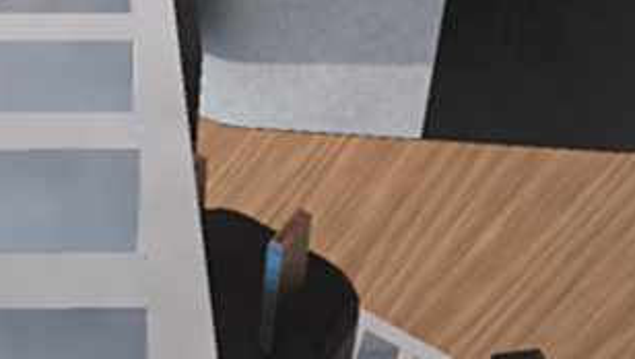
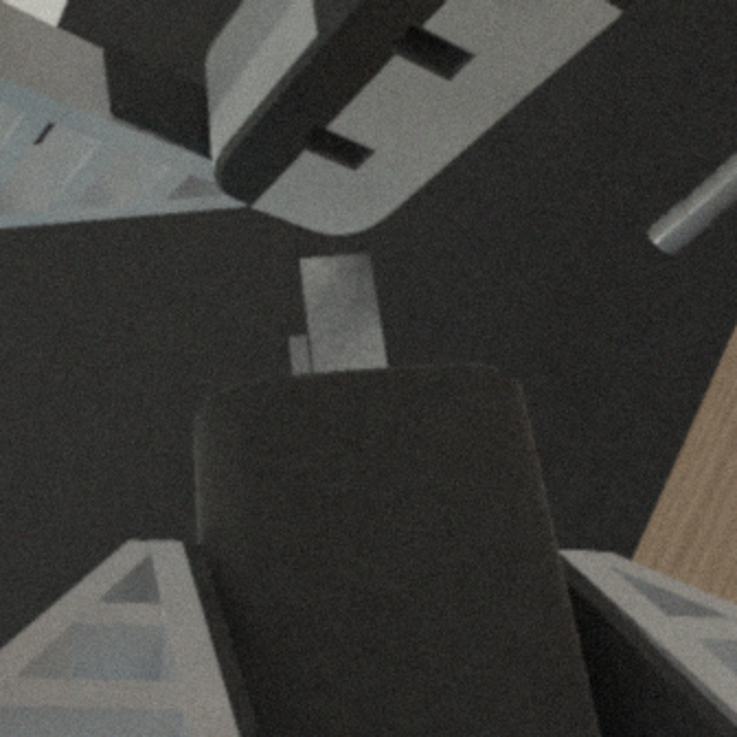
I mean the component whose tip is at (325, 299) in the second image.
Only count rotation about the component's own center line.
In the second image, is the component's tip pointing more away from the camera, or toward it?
Away
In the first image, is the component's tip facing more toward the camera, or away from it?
Toward
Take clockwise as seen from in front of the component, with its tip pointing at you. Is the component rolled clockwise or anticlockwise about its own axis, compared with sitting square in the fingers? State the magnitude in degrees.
Clockwise, 10 degrees
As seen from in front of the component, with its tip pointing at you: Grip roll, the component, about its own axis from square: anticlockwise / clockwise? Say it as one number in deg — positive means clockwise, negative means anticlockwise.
+10
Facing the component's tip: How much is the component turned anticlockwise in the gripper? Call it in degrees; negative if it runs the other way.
-10
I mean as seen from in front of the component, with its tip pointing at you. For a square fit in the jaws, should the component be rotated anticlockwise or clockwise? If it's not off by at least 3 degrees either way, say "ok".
Anticlockwise
